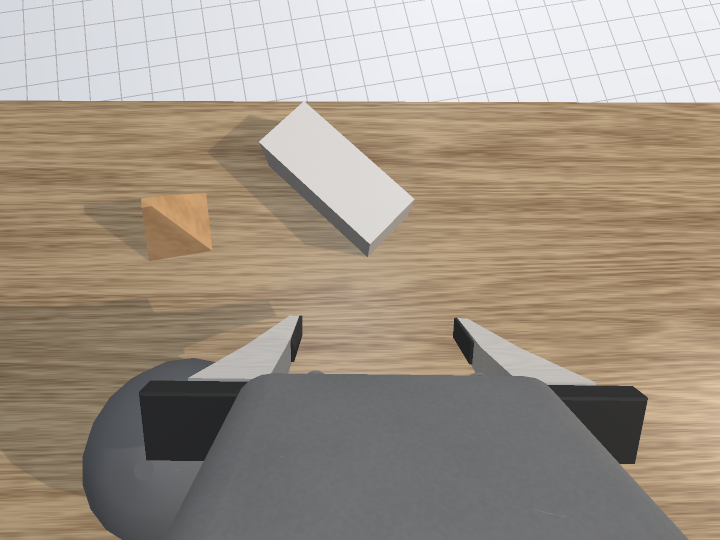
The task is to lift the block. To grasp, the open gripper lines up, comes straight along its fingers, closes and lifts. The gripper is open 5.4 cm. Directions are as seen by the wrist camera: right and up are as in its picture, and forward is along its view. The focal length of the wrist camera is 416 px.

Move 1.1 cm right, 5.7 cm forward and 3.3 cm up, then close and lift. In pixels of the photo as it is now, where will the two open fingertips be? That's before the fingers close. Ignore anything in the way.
(341, 242) and (450, 244)

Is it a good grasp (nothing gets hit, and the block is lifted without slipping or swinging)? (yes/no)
no
